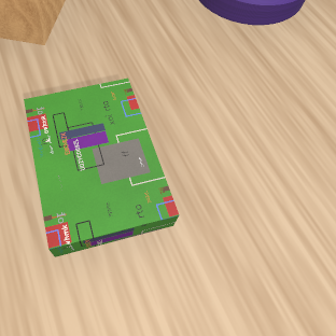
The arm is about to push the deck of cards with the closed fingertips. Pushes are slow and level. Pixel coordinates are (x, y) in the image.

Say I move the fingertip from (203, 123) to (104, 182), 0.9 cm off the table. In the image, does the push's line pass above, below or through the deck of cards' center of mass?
Below it

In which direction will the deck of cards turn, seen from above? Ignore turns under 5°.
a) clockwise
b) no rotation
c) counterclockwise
a
